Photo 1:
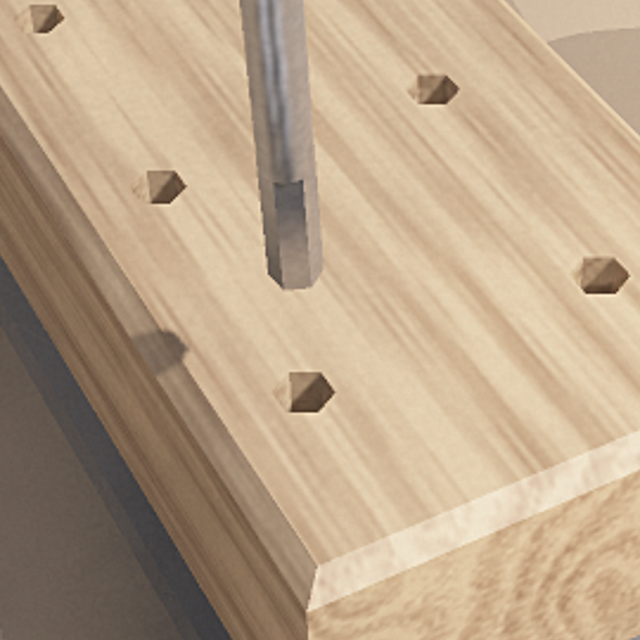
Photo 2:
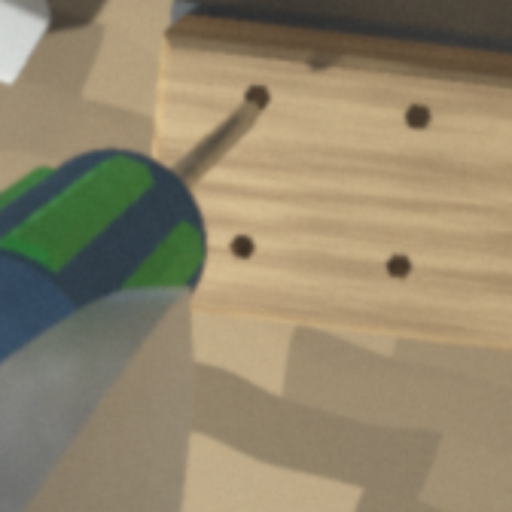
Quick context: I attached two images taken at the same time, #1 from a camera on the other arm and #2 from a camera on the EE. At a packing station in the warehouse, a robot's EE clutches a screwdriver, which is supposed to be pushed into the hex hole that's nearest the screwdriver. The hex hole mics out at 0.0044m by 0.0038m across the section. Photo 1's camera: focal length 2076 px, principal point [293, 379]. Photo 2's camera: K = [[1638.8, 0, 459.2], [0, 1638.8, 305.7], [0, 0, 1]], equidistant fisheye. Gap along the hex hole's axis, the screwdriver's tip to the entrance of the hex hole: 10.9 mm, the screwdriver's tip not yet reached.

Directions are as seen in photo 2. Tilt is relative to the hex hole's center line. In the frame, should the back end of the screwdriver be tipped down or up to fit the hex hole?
down
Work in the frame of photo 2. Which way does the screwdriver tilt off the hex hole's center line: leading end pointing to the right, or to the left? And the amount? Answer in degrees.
2.4° right
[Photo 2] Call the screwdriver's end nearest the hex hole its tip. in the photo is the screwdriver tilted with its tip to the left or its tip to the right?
right
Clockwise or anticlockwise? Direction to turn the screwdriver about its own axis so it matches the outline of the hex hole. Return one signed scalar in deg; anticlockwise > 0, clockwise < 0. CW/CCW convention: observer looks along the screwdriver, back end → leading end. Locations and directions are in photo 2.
-7.4
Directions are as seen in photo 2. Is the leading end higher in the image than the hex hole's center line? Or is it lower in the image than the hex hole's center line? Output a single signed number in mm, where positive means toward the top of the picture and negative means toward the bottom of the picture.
-0.1
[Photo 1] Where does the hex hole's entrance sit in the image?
[303, 392]
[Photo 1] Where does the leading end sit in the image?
[296, 273]
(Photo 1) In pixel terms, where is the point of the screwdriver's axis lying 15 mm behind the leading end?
[280, 101]
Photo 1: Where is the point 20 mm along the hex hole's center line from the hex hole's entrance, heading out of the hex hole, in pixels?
[290, 169]
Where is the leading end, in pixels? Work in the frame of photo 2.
[249, 112]
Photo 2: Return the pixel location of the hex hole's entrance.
[257, 97]
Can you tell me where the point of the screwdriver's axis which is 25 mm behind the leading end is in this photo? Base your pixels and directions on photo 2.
[217, 143]
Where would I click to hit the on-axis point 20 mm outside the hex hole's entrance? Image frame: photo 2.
[240, 125]
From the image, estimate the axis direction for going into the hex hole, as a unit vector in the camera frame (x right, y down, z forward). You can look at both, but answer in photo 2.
[0.00, -0.32, 0.95]
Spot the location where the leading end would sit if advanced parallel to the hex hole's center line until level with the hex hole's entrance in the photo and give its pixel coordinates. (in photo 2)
[259, 98]
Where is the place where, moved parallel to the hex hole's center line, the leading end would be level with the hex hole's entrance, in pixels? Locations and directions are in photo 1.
[302, 389]
